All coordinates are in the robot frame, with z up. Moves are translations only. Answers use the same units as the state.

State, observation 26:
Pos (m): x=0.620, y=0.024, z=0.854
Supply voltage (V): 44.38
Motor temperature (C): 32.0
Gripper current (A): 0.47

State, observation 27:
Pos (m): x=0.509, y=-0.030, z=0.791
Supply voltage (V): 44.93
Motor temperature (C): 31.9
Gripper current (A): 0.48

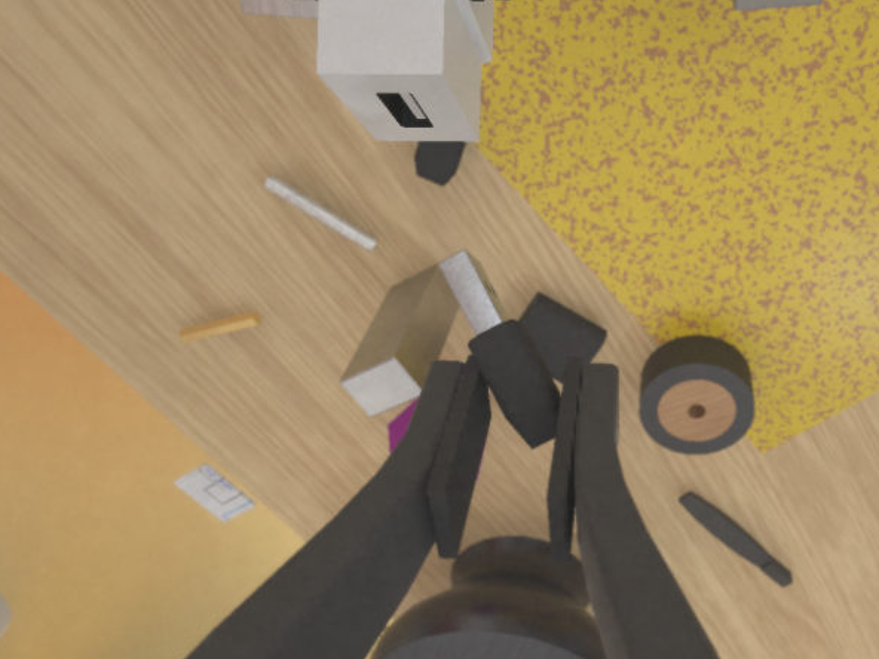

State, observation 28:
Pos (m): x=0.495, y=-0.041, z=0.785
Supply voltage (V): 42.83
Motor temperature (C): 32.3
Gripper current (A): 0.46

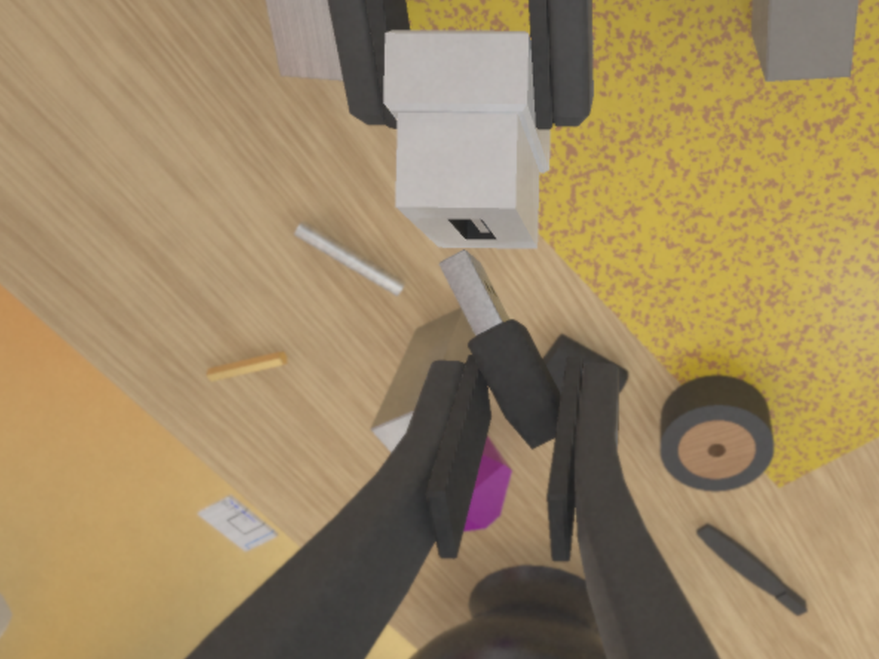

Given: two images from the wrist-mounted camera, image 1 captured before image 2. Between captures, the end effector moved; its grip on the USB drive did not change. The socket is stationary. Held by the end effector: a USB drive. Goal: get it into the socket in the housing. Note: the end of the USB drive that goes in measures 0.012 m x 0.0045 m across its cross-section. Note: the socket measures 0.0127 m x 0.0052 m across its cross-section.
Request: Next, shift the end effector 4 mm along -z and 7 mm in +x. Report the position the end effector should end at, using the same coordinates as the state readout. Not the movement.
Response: x=0.502, y=-0.041, z=0.781
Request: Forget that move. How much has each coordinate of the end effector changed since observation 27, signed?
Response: x=-0.014, y=-0.011, z=-0.006
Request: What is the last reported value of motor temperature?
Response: 32.3 C
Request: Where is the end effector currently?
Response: x=0.495, y=-0.041, z=0.785
